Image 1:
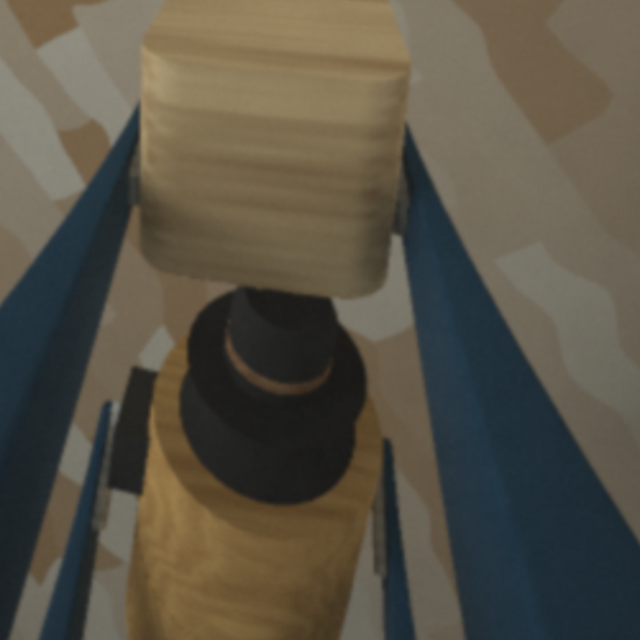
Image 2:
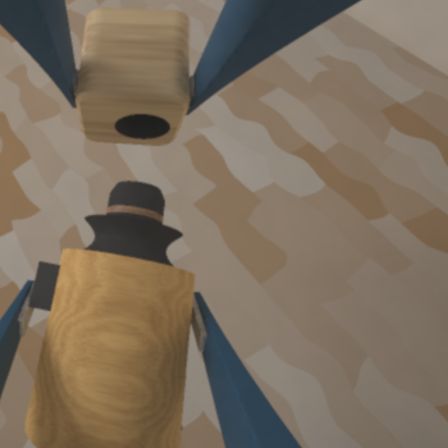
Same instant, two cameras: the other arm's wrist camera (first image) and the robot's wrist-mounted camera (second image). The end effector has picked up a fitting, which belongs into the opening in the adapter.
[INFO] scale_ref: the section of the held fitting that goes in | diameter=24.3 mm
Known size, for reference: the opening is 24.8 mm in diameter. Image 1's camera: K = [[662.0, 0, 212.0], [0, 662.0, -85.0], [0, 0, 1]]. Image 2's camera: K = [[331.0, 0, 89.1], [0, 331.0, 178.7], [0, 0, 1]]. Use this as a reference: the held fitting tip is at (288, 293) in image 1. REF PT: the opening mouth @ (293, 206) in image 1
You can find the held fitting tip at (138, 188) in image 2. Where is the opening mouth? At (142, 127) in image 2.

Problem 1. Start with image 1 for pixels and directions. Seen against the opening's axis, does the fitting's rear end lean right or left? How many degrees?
5° left
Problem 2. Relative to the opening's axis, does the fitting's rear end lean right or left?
Left
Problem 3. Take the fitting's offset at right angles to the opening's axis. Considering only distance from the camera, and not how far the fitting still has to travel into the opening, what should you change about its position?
Move it closer to the camera
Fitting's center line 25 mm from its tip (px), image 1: (271, 382)
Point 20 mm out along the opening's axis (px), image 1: (287, 288)
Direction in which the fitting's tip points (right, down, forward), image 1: [0.13, -0.96, -0.23]
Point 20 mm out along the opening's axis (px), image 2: (139, 169)
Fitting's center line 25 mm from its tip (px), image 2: (129, 244)
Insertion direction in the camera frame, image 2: [0.10, -0.95, 0.30]
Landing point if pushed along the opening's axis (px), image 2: (141, 133)
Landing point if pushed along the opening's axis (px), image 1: (296, 189)
